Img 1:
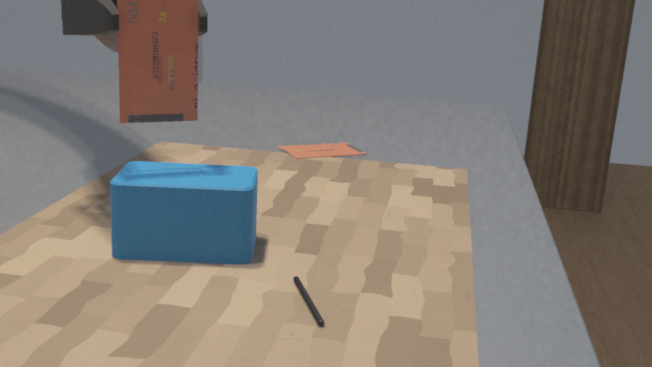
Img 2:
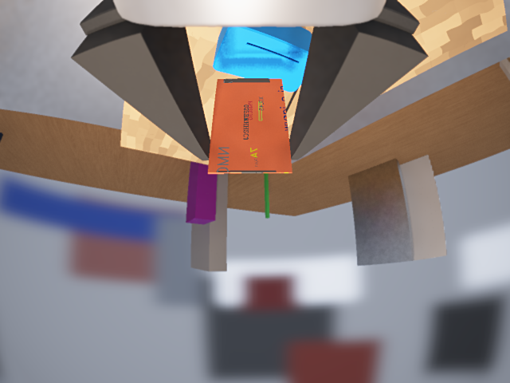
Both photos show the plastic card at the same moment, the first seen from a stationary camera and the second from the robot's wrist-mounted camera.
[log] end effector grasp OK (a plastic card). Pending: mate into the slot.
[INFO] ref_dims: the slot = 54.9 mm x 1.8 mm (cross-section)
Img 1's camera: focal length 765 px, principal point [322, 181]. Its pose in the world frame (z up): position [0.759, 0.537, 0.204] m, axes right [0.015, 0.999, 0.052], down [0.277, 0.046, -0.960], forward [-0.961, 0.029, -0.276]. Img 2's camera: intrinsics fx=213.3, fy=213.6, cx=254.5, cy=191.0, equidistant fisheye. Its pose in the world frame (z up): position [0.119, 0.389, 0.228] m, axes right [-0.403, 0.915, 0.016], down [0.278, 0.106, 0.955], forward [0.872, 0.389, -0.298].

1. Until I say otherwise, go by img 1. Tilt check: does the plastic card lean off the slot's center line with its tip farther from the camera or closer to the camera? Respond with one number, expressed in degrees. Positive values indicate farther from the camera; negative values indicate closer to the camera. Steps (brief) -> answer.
If it were straight, the plastic card would be seen about 78° from end-on
It's seen about 78° from end-on
Its back end leans 78 - 78 = 0°
Final answer: 0
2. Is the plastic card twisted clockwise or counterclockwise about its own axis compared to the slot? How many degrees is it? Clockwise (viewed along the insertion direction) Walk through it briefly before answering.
Across its tip, its midline runs from [121, 123] to [195, 120]
Matched to the slot, that would run from [122, 120] to [196, 123]
So it's rolled about 23° counterclockwise
Final answer: counterclockwise, 23°
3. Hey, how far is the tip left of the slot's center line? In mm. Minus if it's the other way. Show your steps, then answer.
Tip at [159, 121], slot at [190, 168]
Gap along the axis ≈ 35.8 mm
Pushed straight in, it lands at [159, 171]
Its miss has a component of 31.1 px left
Scale that way ≈ 1.42 px/mm
Offset = 31.1 / 1.42 = 21.9 mm
Final answer: 21.9
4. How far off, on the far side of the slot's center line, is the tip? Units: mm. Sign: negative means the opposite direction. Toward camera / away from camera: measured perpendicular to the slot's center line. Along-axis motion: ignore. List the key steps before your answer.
Img 1: tip at [159, 121], slot at [190, 168]
Img 2: tip at [249, 78], slot at [274, 52]
Let g be the gap along the axis, d the offset away from img 1's camera, and s the offset to the right in img 1
s ≈ -21.9 mm
In img 1 it looks 32.4 mm out along the axis: 0.96 g + 0.26 d + 0.01 s = 32.4
In img 2 it looks 19.4 mm out along the axis: 0.59 g - 0.74 d + 0.33 s = 19.4
Solving: g = 36.0 mm, d = -7.3 mm
Final answer: -7.3
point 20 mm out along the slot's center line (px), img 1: [191, 141]
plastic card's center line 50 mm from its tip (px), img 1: [158, 49]
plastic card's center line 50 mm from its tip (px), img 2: [249, 125]
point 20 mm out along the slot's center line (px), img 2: [276, 65]
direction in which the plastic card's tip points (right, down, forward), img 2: [-0.02, -0.95, 0.30]
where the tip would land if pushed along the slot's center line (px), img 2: [249, 54]
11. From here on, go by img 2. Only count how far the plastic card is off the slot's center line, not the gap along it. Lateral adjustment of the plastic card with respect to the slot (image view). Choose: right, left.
Right
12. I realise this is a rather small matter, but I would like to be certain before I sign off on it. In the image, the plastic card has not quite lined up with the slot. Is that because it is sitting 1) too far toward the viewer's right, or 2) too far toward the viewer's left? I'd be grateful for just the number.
2
